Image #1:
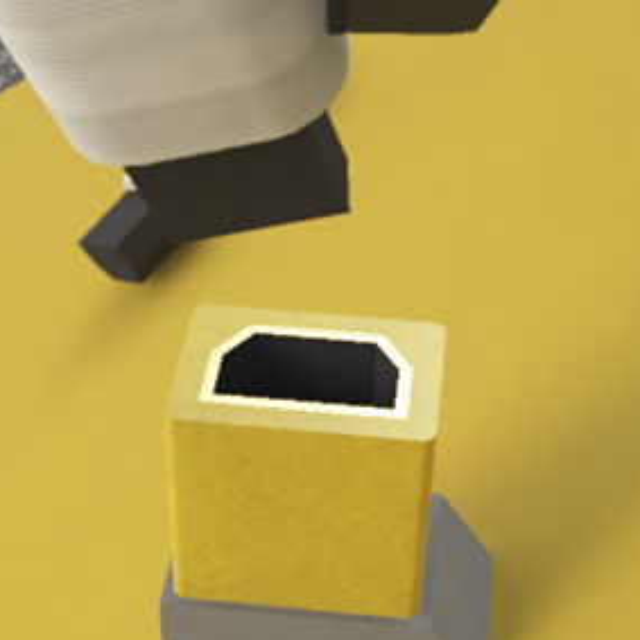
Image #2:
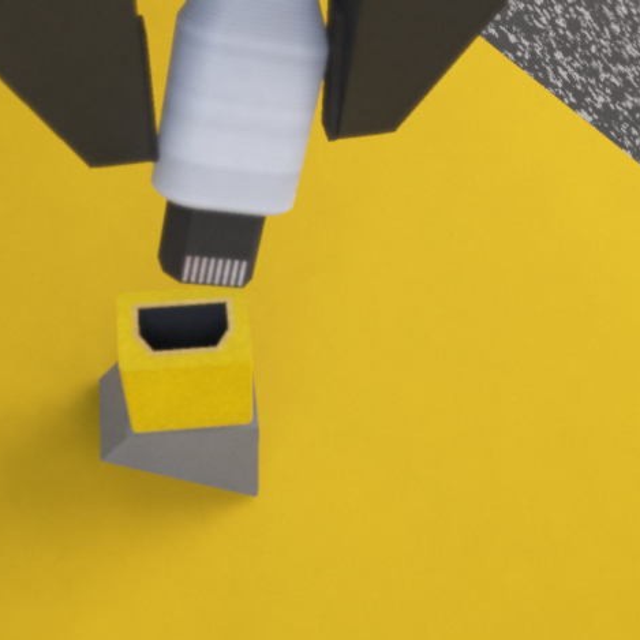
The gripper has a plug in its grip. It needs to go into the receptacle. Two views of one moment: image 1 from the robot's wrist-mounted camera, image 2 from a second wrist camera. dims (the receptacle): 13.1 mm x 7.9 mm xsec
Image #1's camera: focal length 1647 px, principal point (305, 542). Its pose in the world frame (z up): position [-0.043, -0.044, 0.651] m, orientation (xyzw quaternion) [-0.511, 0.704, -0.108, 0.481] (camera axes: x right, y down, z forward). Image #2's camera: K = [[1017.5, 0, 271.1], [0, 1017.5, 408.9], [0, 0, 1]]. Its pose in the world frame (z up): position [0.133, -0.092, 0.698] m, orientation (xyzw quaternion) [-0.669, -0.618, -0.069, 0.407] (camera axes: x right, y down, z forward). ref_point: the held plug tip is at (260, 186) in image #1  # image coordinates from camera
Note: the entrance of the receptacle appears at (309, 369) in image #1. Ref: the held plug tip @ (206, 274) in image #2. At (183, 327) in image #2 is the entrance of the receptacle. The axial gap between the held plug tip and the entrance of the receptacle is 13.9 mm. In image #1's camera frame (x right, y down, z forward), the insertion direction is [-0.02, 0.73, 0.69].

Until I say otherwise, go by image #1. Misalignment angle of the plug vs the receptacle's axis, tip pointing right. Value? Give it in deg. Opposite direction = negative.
16.7

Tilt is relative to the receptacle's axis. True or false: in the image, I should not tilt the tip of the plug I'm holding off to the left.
False

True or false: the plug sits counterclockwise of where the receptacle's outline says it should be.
True.

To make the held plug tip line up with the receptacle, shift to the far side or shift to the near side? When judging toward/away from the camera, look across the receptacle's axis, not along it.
Near side

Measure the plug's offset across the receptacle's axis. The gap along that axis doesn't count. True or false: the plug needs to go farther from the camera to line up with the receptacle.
False

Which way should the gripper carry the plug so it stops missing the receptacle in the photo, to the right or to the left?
It should carry it to the right.

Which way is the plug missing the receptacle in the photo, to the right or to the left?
It's missing it to the left.

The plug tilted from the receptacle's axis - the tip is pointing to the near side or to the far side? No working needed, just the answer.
Far side

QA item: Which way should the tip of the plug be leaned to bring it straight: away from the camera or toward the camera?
The tip should be leaned 24.2° toward the camera.
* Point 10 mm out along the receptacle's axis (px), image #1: (312, 252)
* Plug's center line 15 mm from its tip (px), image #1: (185, 44)
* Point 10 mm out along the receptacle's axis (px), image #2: (179, 284)
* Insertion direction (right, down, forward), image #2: [-0.02, 0.51, 0.86]
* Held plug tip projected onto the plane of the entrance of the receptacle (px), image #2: (210, 333)
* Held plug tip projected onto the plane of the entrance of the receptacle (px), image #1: (261, 352)

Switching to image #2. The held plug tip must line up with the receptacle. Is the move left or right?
Left

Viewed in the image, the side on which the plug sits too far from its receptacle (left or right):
Right
